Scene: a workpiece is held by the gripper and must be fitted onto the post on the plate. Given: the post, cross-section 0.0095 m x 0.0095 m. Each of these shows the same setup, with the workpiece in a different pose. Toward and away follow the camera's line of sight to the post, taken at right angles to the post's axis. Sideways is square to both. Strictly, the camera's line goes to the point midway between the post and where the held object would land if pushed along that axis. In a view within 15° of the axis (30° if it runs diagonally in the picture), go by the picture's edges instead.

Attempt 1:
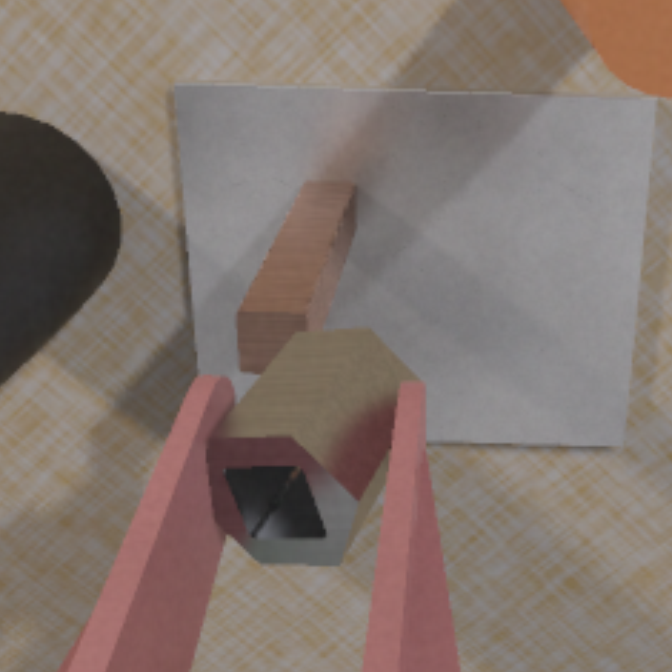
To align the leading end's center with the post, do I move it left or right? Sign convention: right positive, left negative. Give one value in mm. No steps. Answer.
-11.7
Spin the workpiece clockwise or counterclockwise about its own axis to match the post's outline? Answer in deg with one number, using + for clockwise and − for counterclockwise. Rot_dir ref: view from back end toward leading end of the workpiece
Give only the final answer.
15
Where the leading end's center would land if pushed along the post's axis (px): (363, 347)

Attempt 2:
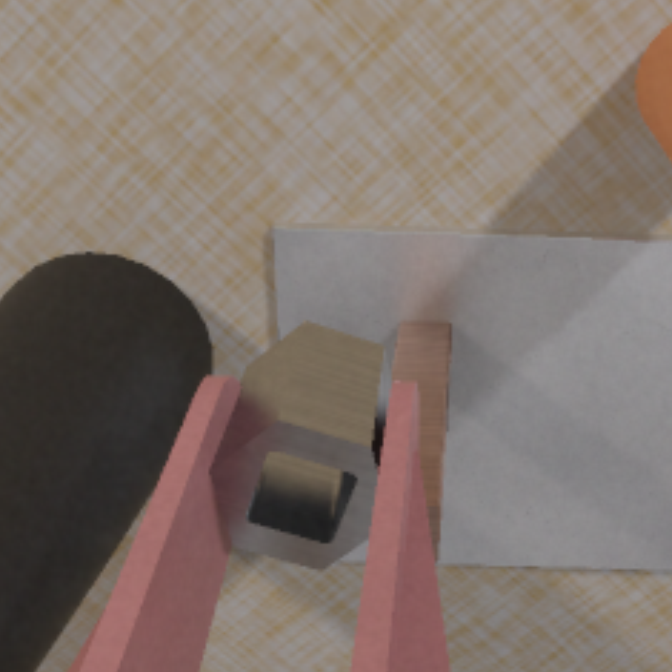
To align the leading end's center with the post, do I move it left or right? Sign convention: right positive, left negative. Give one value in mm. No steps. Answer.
13.6
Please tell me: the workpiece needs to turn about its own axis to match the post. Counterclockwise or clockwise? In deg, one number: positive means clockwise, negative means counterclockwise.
-19
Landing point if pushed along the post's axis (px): (325, 386)

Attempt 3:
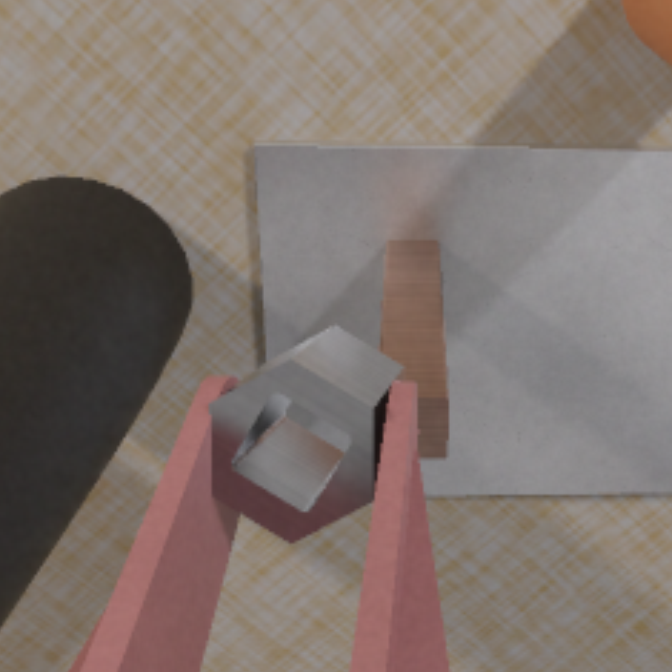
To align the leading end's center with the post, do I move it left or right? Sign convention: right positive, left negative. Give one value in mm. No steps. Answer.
10.1
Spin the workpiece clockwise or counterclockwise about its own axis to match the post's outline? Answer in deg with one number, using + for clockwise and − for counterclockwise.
-29
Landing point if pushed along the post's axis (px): (336, 391)

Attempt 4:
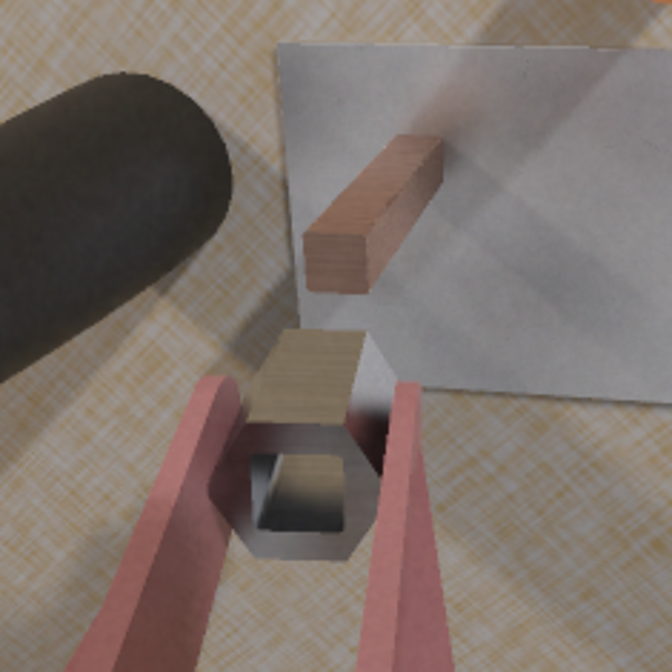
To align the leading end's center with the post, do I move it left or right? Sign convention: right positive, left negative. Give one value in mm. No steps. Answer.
-6.0
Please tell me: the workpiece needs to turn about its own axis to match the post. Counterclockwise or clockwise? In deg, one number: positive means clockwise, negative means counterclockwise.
-2
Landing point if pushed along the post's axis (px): (377, 311)

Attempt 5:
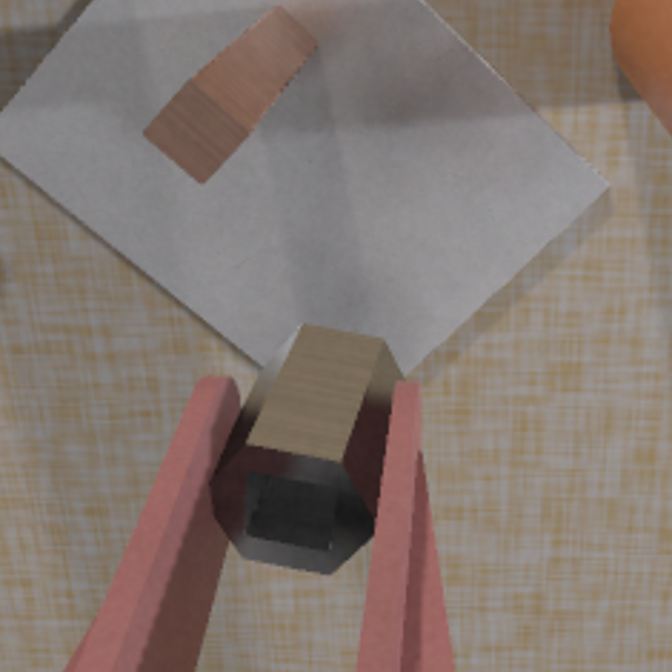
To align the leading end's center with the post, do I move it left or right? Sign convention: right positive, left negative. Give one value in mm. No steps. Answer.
-29.2
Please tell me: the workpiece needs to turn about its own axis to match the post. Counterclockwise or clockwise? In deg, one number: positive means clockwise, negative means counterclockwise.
36
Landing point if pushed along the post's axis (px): (345, 359)

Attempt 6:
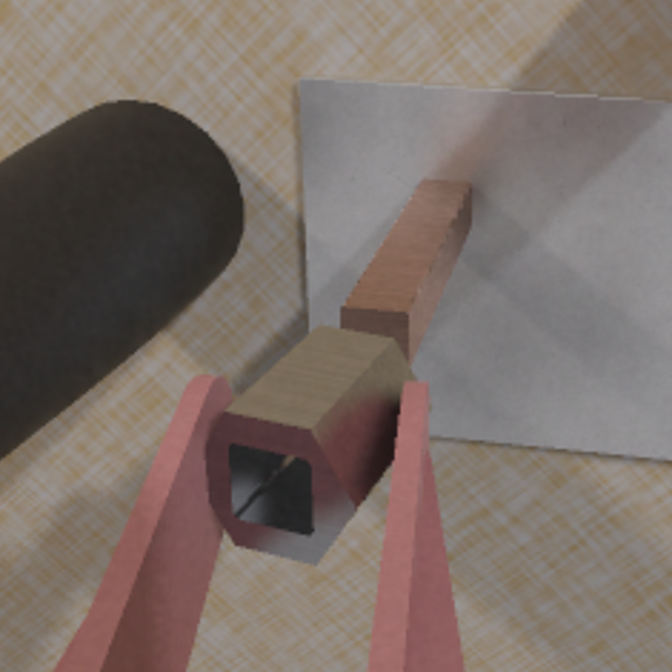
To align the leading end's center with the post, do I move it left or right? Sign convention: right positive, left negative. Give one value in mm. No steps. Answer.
-1.2
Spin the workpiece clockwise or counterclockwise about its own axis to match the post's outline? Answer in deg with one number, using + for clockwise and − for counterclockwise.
0
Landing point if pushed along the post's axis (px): (380, 349)

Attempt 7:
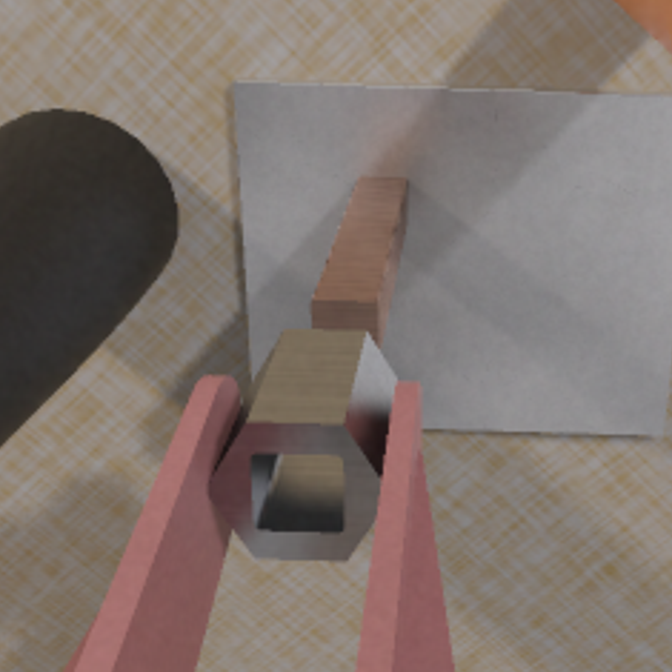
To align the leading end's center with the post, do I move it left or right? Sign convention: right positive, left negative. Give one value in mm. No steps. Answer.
0.0
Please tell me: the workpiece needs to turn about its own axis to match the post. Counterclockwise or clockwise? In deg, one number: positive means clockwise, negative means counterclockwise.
0
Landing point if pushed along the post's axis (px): (345, 331)

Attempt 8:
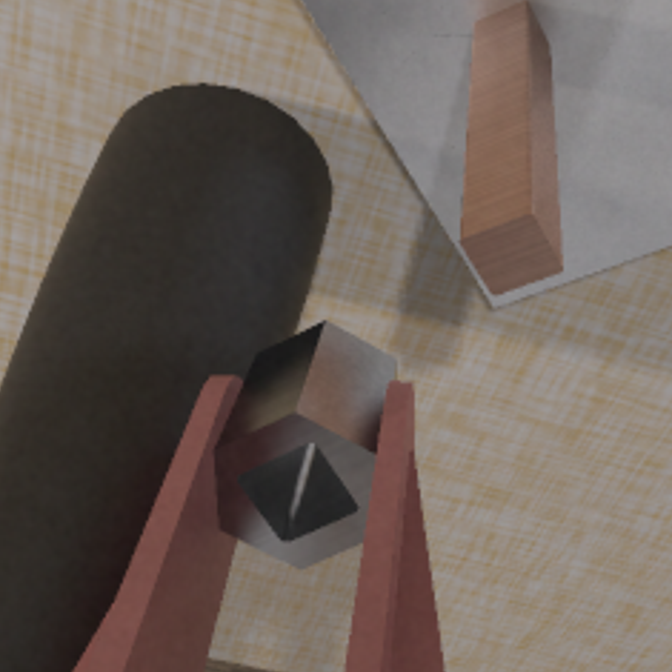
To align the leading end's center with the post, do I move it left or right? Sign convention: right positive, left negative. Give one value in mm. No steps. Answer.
20.5
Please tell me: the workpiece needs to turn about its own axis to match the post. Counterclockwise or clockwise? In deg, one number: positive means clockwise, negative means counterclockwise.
2
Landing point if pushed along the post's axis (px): (331, 373)
